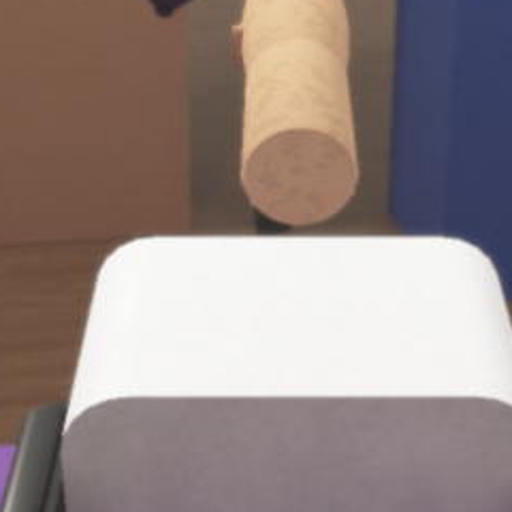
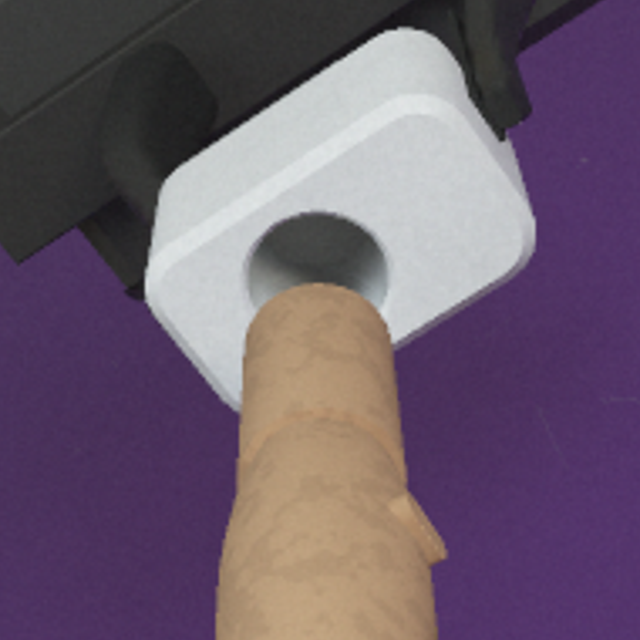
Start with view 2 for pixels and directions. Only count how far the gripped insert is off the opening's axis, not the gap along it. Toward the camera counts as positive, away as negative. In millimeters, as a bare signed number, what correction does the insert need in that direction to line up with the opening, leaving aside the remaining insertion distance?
-4.0
